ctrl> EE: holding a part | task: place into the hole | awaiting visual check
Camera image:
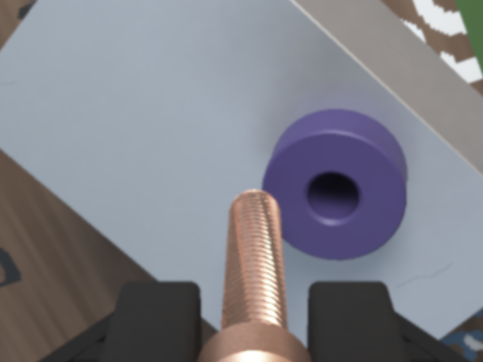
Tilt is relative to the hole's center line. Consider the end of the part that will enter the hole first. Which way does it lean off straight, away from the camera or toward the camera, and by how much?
Away from the camera, 6°

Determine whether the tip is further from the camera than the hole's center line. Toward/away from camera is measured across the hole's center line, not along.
yes

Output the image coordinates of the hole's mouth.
[332, 198]

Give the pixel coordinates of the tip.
[254, 211]

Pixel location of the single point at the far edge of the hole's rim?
[325, 220]

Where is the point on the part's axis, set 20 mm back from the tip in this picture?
[254, 276]

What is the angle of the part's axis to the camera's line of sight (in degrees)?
25

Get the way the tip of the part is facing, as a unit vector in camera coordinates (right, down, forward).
[0.00, -0.34, 0.94]

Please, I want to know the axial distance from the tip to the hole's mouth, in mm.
4.4

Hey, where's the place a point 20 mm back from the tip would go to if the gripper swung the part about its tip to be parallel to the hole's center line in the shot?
[226, 282]

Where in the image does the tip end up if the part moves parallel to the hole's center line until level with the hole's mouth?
[259, 198]
